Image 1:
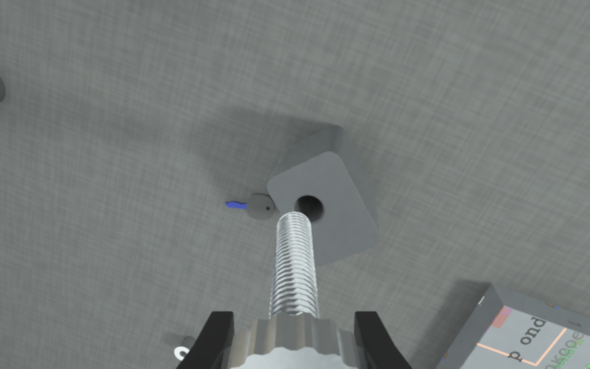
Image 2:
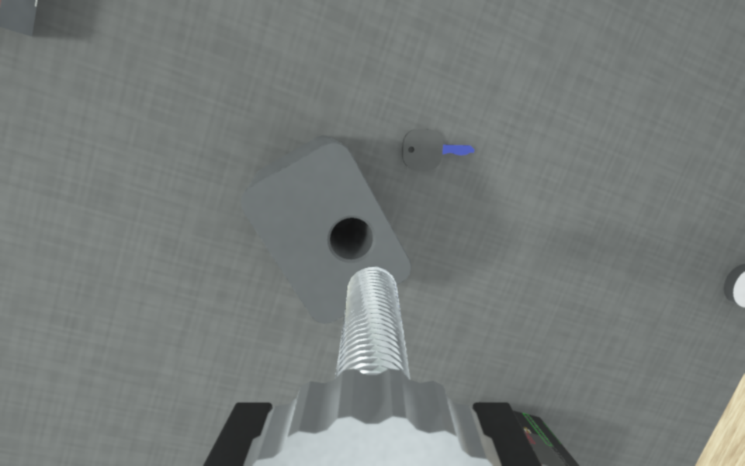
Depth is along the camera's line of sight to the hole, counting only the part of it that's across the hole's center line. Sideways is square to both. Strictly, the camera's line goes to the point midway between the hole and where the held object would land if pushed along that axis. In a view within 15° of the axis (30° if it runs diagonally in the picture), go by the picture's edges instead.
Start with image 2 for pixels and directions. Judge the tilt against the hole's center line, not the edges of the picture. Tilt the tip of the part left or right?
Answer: Left
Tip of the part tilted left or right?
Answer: Right
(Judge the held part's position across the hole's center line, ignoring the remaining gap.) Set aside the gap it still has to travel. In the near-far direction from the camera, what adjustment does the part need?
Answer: Move it nearer the camera.
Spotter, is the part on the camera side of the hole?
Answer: No
